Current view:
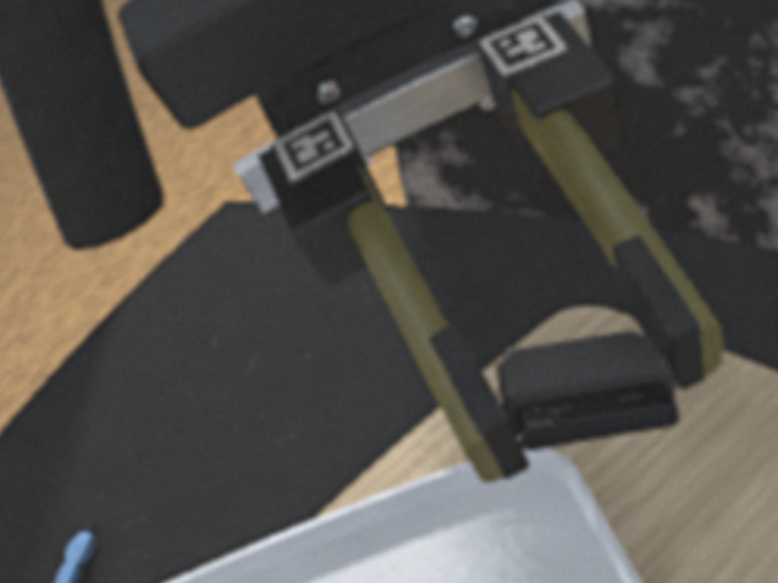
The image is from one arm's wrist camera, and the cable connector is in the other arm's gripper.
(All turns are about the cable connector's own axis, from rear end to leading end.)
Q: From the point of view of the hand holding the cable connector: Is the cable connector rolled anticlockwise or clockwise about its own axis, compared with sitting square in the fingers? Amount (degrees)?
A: anticlockwise, 15.7°

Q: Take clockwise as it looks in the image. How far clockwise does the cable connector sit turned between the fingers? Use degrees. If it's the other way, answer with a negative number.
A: +15.7

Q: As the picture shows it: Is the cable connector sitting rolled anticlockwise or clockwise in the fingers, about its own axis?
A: clockwise

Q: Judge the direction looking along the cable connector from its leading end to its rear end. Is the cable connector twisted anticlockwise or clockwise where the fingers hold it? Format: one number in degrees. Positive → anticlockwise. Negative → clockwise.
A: -15.7
